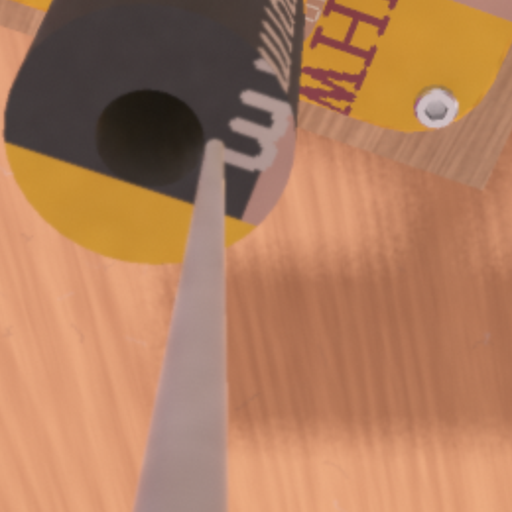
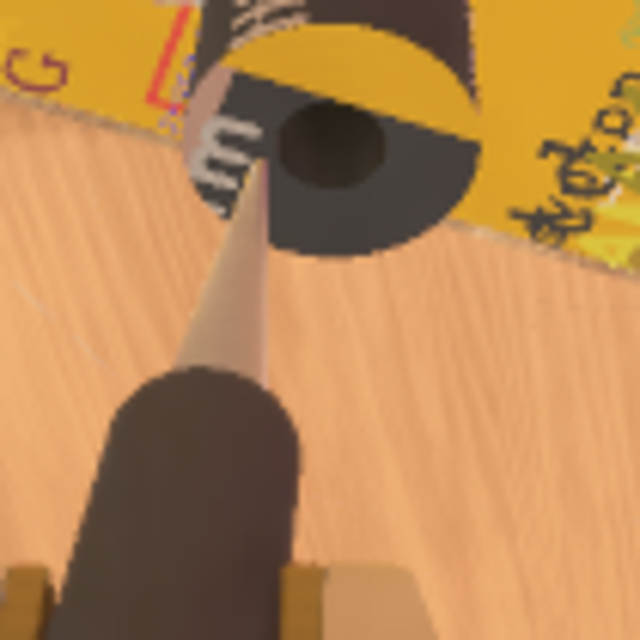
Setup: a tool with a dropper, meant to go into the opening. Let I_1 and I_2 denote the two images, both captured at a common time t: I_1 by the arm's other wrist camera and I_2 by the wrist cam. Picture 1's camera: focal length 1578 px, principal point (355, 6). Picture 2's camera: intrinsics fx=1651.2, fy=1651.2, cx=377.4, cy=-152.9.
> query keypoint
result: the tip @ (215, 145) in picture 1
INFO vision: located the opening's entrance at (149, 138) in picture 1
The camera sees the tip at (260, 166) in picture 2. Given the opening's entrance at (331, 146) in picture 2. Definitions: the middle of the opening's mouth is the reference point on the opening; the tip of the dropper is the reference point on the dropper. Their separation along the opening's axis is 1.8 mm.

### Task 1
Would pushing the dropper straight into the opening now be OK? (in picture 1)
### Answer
No. Swing the dropper's rear end 4 degrees to the left and 16 degrees nearer to the camera, pivoting on its tip. Move the dropper 4.8 mm to the left and 1.5 mm further from the camera. Then push it straight in.
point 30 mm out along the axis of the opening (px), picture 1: (85, 378)
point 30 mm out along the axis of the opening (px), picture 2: (316, 492)
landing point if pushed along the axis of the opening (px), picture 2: (262, 150)
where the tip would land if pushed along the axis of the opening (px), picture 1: (217, 134)

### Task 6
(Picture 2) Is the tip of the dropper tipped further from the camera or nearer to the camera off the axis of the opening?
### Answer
further
